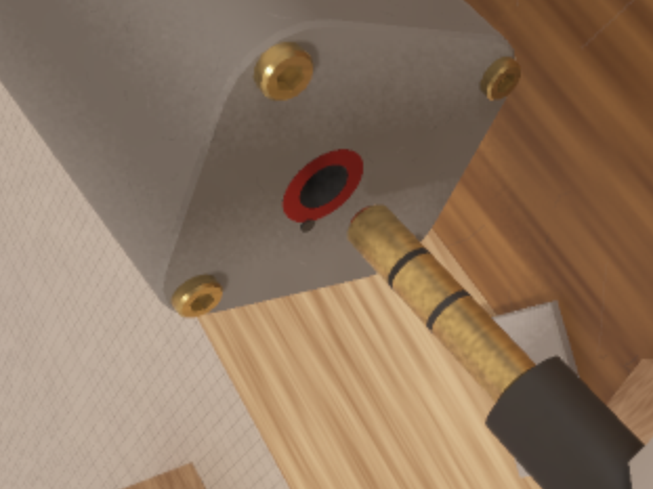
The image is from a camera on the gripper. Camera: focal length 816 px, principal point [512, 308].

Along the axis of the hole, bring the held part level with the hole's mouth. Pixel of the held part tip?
[335, 187]
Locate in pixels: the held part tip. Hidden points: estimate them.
[363, 219]
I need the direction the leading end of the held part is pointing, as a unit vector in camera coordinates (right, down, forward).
[-0.66, -0.68, 0.32]
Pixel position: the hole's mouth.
[324, 186]
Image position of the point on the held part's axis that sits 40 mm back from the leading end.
[584, 458]
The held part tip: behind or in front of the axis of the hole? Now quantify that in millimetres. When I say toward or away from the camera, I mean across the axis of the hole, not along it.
Behind, 2 mm
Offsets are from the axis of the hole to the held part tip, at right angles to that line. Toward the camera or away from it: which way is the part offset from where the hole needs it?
Away
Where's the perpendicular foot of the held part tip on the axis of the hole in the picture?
[352, 218]
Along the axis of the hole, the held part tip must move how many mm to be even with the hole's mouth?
6 mm
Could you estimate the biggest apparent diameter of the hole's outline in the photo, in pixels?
57 px
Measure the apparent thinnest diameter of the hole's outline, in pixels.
32 px
